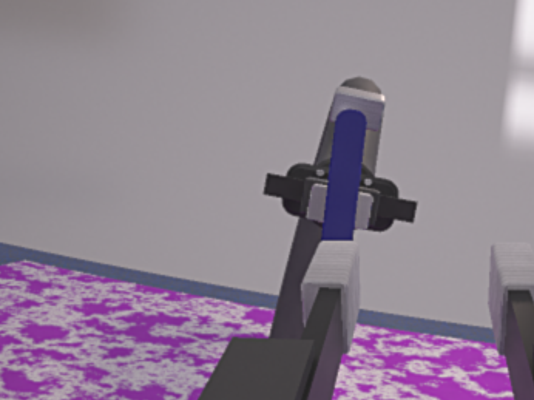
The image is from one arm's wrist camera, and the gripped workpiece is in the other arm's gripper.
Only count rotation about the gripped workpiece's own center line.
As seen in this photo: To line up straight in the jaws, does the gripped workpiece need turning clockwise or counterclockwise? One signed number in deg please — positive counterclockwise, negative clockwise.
-4
